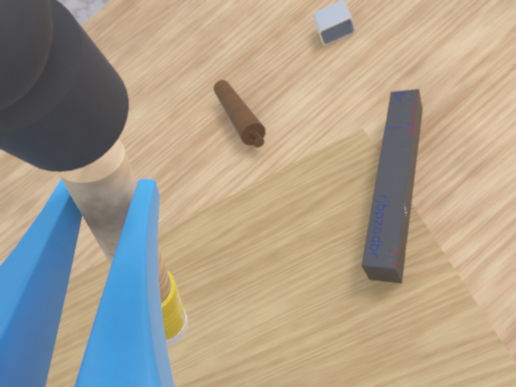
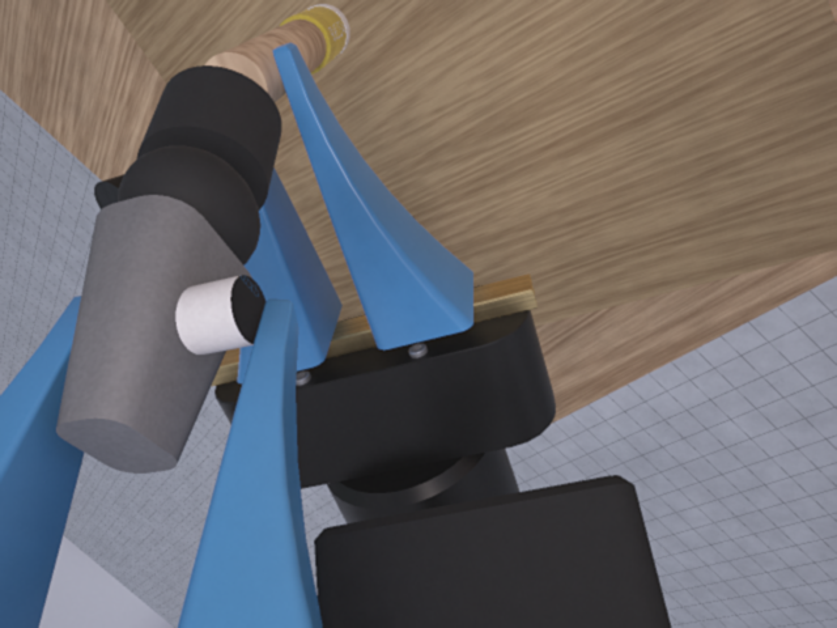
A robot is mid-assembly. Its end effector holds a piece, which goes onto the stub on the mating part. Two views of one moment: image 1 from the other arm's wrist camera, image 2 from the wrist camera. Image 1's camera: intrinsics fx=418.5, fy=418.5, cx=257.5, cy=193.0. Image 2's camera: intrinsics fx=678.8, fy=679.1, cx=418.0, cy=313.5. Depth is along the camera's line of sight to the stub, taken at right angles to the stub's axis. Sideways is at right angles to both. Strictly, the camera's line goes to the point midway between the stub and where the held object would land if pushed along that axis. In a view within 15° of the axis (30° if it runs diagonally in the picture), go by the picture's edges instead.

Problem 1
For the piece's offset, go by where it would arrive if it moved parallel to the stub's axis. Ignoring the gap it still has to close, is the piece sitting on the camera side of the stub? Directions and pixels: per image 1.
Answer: Yes

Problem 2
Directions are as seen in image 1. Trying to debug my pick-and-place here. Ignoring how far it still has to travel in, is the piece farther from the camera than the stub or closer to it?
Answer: Closer

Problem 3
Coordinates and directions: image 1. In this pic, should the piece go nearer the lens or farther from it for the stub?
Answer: Farther

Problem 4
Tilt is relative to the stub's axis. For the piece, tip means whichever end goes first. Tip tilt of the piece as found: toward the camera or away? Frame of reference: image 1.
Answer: As found, the tip is tilted 18° away from the camera.

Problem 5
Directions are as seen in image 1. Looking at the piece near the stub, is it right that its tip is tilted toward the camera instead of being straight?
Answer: No

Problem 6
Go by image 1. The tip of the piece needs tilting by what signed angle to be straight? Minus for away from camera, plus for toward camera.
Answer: +18°

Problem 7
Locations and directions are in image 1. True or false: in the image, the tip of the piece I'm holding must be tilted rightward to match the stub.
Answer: False

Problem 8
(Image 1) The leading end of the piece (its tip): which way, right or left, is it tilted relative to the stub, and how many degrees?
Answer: Right, 16°
